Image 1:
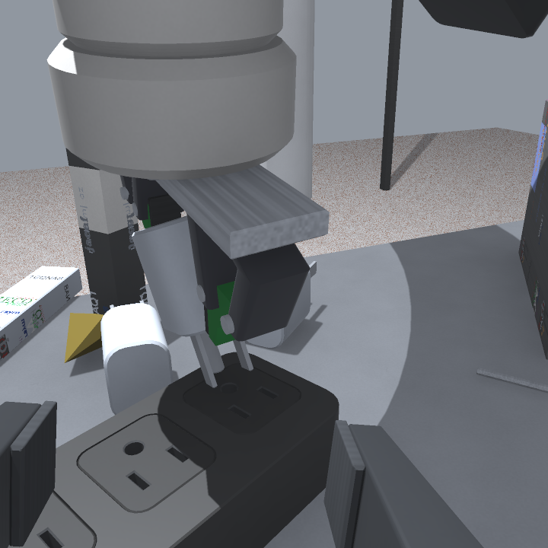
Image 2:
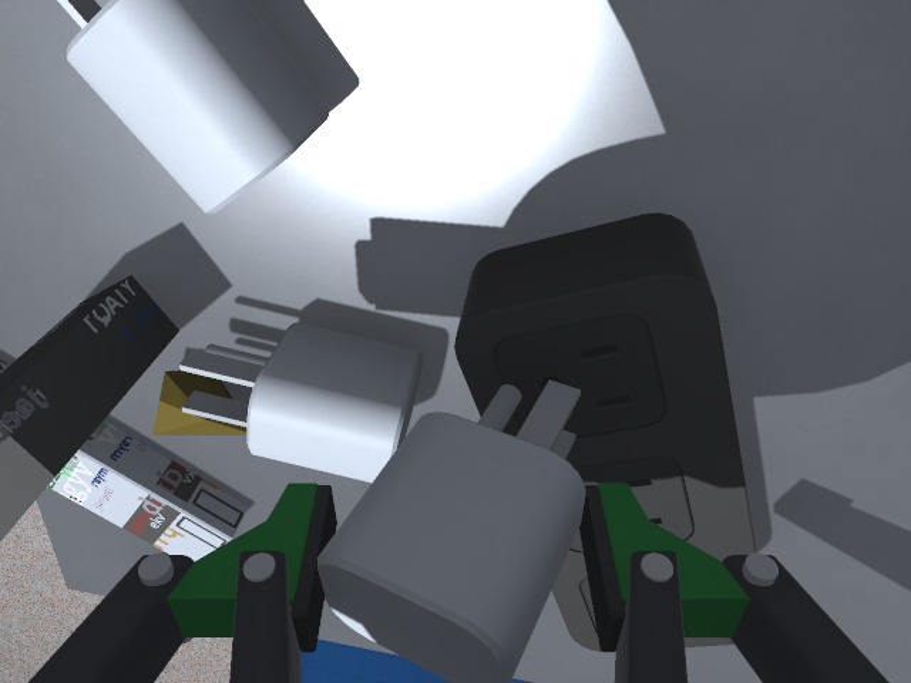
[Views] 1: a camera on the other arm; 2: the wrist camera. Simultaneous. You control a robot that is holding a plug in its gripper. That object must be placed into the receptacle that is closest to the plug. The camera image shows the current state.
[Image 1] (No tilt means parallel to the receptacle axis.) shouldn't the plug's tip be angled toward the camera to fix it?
no

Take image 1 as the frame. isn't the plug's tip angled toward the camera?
yes

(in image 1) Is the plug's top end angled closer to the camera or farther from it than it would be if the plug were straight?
It's angled farther from the camera.

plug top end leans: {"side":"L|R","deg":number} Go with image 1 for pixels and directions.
{"side":"L","deg":14.8}

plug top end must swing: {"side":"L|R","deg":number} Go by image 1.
{"side":"R","deg":14.8}

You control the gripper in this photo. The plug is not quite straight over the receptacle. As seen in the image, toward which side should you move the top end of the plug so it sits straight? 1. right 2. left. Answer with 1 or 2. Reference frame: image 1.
1

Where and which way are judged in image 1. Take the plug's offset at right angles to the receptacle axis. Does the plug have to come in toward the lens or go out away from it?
in

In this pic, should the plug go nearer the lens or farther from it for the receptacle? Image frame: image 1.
Nearer

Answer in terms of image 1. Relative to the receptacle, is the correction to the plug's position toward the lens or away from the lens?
Toward the lens

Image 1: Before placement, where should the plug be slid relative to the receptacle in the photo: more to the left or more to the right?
It should be slid more to the right.

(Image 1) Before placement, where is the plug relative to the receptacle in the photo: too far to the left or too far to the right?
It's too far to the left.
